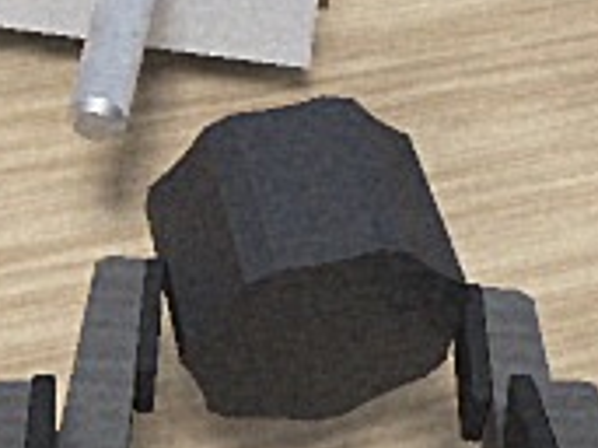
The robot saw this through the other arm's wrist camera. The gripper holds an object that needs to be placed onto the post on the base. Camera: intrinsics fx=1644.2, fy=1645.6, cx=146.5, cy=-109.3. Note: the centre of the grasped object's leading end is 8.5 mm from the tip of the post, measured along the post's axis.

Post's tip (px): (94, 126)
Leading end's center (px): (280, 186)
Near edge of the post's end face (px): (96, 112)
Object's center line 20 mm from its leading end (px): (328, 341)
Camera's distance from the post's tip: 19.6 cm
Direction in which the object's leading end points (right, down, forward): [-0.19, -0.66, 0.73]
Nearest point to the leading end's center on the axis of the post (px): (80, 180)
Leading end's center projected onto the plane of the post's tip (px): (287, 131)
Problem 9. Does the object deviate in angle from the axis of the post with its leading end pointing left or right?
Left
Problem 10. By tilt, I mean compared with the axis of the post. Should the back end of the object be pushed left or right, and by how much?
Left, 20°
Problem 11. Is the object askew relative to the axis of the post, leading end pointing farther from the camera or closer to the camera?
Closer
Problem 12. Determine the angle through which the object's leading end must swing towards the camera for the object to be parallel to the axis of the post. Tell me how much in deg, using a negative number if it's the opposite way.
-2
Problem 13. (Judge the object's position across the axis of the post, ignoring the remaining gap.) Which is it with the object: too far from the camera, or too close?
Too close to the camera, 5 mm.
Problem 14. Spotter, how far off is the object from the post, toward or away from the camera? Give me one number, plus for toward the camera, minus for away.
+5 mm
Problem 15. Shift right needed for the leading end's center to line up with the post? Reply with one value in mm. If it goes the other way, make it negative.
-22
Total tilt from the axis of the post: 20°
